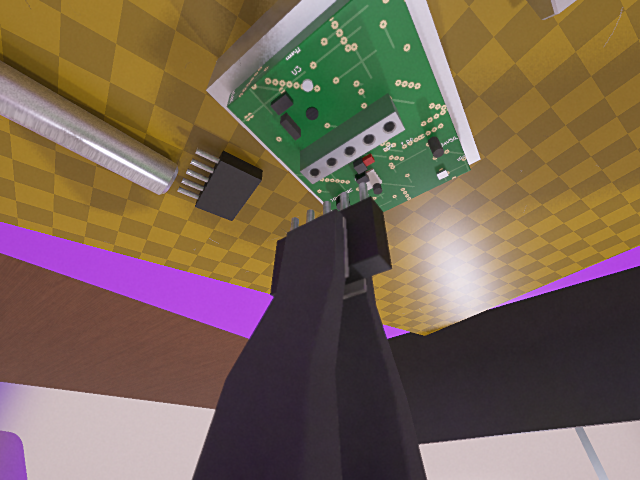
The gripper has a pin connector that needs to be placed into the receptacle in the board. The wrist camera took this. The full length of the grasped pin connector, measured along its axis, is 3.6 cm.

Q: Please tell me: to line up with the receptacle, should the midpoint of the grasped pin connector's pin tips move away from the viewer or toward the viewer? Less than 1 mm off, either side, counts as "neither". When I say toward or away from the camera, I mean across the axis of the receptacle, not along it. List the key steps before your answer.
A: Leading end at (326, 203), receptacle at (349, 151)
Gap along the axis ≈ 9.4 mm
Pushed straight in, it lands at (325, 187)
Its miss has a component of 31.9 px away from the viewer
Scale that way ≈ 2.06 px/mm
Offset = 31.9 / 2.06 = 15.5 mm
So: toward
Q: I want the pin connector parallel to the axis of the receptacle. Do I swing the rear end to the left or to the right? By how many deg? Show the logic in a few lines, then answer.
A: Leading end at (326, 203)
10 mm back along its center line: (326, 222)
If it were straight, that would be at (328, 222)
The difference has a component of 1.6 px to the left
At about 2.69 px/mm, that's 1.6 / 2.69 = 0.6 mm
Its rear end leans asin(0.6 / 10) = 3° that way, so its leading end points to the right
So: right, 3°
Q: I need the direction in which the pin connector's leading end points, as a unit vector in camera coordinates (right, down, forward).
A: [0.01, -0.79, 0.61]
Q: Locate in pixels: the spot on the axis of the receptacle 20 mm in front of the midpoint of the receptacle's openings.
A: (356, 188)
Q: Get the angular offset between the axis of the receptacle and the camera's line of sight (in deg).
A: 36°
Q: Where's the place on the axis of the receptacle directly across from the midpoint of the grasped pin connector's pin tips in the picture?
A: (352, 168)
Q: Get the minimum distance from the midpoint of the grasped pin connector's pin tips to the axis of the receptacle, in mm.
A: 19.0 mm
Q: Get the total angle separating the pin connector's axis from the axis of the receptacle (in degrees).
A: 3°
